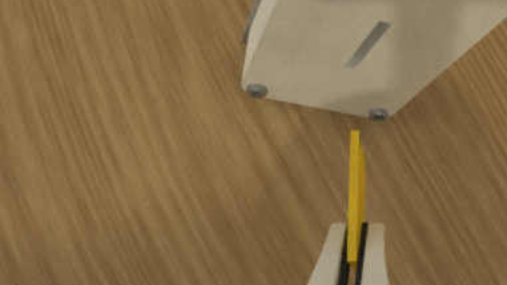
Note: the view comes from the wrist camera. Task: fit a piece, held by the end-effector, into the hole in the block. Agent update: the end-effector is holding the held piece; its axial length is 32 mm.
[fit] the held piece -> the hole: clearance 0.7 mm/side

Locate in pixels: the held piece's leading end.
(358, 148)
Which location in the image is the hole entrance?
(366, 46)
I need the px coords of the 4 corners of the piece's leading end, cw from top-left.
(350, 130), (359, 130), (365, 163), (358, 163)
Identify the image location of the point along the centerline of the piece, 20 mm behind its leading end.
(357, 222)
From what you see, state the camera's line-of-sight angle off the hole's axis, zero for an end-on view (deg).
57
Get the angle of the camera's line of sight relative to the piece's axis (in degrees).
69
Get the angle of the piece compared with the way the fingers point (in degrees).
46
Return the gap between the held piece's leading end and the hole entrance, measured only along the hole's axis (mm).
28
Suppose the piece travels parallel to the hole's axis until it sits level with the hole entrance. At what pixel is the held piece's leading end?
(361, 58)
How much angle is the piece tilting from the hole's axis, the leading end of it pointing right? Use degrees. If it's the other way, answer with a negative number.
0
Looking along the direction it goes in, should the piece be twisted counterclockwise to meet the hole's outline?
No.
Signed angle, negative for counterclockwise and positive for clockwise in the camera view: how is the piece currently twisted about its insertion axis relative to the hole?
-27°
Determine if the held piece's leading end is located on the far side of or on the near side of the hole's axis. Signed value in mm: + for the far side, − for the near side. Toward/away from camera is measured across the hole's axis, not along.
7
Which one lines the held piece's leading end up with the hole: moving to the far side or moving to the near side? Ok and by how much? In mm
7 mm to the near side
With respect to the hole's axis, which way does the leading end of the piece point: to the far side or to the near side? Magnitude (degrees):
0°
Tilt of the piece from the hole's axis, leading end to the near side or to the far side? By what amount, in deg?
0°
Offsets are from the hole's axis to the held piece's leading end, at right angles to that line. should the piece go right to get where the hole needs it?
yes
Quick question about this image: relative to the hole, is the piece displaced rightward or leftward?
It's displaced leftward.
